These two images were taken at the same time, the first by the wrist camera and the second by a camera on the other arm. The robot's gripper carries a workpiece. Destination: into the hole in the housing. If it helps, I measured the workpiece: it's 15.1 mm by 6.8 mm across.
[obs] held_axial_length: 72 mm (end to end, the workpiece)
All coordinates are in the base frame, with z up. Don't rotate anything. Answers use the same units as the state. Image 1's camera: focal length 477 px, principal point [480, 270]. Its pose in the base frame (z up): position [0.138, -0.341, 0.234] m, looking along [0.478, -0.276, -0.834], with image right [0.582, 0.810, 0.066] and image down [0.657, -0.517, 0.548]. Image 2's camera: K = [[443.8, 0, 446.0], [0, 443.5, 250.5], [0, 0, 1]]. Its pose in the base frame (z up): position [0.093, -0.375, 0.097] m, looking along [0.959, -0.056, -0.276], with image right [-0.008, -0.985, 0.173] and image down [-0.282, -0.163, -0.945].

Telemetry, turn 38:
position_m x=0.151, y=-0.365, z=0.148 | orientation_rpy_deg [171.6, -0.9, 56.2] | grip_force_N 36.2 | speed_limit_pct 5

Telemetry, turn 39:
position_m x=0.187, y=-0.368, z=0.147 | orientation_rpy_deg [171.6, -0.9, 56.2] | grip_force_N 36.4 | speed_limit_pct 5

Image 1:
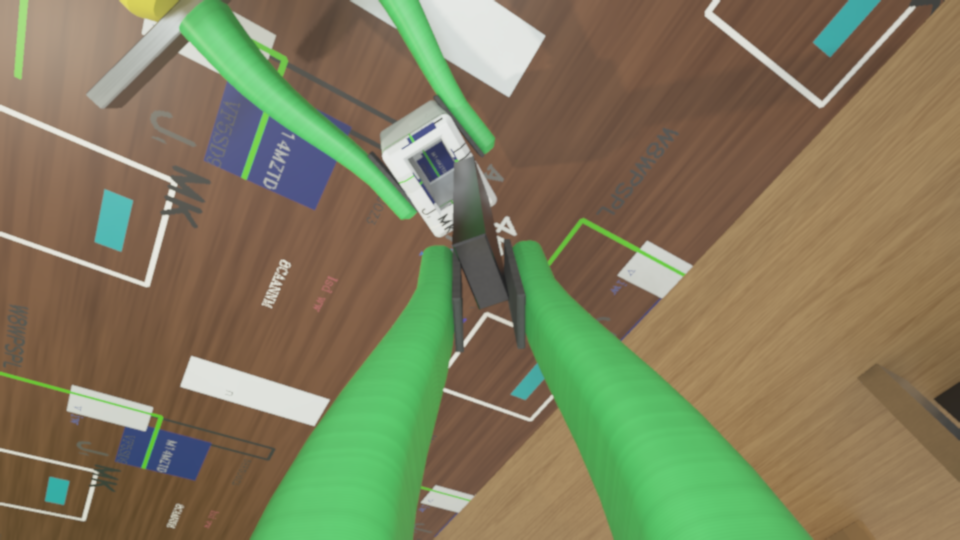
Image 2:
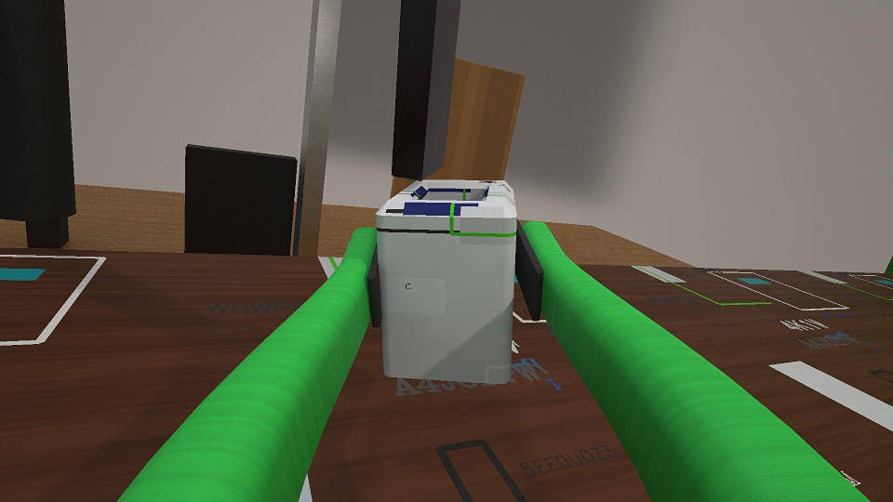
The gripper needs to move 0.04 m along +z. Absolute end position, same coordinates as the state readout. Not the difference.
x=0.187, y=-0.368, z=0.187

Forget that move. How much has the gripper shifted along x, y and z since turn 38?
x=0.036, y=-0.003, z=-0.001
